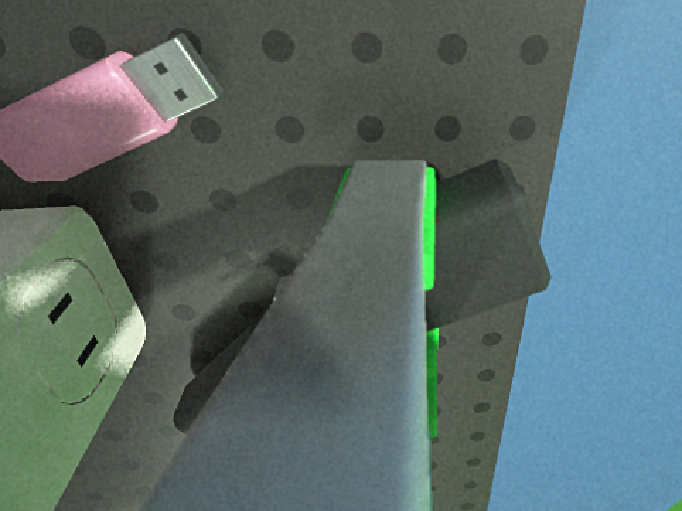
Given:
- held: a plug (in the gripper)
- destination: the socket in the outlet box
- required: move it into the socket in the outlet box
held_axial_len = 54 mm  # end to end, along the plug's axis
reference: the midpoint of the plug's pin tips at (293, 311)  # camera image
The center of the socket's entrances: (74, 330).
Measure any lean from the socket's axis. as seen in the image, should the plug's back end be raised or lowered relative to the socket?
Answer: it should be lowered.

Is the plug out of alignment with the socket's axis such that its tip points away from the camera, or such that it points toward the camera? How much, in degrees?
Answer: 16 deg away

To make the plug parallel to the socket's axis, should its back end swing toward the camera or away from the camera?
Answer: Away

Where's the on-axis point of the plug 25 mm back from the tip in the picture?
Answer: (398, 271)

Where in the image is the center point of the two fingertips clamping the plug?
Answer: (396, 259)

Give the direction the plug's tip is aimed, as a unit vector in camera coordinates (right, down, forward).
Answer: [-0.92, 0.36, 0.13]

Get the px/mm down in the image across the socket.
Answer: 4.9

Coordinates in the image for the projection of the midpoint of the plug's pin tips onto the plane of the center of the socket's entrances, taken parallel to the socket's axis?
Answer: (75, 330)

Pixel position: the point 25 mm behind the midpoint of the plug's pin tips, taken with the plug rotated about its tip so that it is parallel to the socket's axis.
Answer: (408, 301)

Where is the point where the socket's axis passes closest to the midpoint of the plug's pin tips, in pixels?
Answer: (293, 311)
